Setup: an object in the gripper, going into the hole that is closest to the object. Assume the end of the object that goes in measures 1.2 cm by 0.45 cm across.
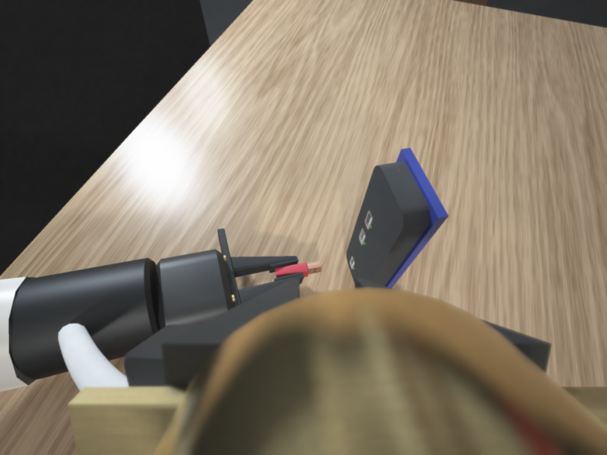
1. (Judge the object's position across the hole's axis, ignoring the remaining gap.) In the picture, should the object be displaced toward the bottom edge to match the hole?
Yes
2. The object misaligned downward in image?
No
